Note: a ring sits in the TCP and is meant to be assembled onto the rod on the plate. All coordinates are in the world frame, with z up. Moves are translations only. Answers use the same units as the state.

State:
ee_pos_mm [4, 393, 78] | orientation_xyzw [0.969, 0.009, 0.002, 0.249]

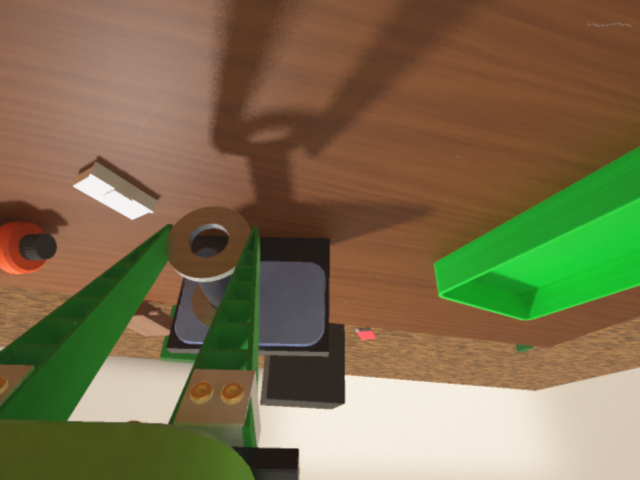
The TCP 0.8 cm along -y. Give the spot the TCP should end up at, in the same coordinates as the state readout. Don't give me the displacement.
[4, 385, 78]
